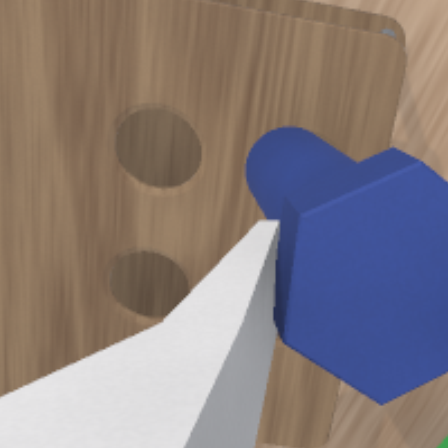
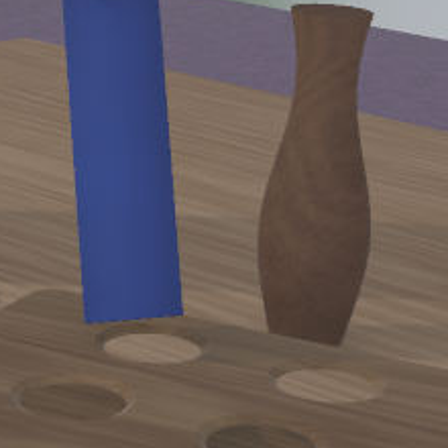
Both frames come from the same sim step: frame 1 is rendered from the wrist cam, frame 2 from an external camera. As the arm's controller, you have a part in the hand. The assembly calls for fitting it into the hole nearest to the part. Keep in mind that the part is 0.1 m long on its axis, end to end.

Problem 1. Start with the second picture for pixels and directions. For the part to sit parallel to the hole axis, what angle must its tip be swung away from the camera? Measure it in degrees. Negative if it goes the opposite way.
19.6
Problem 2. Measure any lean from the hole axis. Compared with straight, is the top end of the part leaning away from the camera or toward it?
Away
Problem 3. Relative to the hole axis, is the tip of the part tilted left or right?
right
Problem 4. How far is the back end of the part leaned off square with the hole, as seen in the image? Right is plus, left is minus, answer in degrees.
-7.8°
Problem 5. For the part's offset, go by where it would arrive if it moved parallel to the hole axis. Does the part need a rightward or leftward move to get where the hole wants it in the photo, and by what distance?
Rightward, 4.8 mm
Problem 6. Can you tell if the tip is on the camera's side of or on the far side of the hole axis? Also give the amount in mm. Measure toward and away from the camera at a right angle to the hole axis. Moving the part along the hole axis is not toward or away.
1.1 mm to the camera's side
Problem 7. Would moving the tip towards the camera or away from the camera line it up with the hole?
away
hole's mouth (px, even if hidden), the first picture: (300,176)
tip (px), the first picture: (289,170)
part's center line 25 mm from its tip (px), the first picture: (306,188)
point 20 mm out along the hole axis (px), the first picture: (292,208)
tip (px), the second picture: (134,319)
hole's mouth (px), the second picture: (152,342)
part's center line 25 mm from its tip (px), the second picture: (126,214)
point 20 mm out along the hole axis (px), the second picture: (157,262)
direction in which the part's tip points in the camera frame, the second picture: [0.09, 0.99, -0.14]
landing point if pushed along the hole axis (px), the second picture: (132,343)
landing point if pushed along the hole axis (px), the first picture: (291,161)
